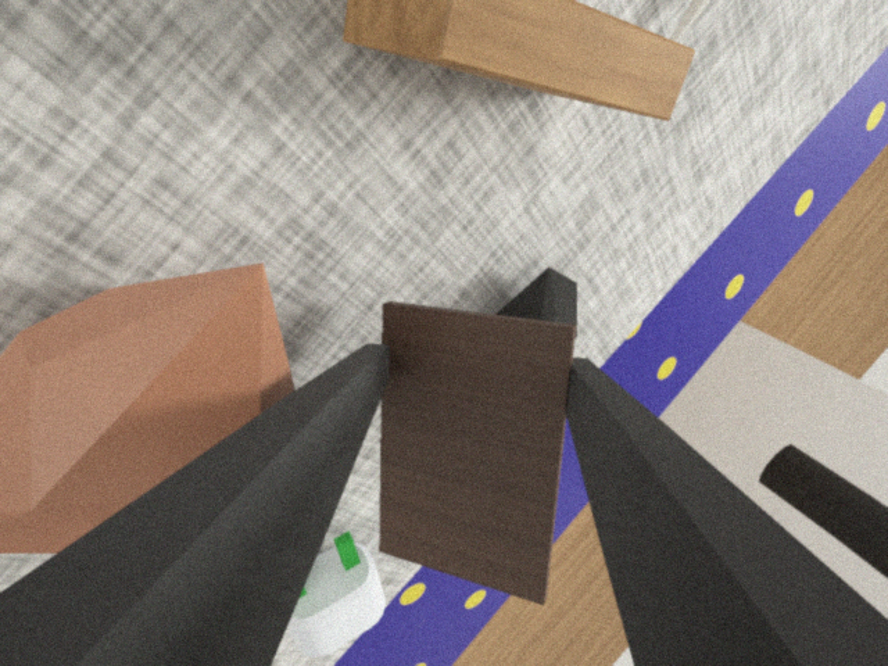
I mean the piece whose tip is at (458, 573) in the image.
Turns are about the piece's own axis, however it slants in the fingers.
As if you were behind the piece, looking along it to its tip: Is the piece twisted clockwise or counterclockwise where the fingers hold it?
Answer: clockwise
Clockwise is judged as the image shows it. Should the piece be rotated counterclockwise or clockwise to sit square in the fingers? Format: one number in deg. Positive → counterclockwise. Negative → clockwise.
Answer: 18
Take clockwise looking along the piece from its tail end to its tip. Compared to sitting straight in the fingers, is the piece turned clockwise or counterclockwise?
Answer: clockwise
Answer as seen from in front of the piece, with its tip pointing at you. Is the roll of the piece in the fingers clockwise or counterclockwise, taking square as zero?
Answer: counterclockwise
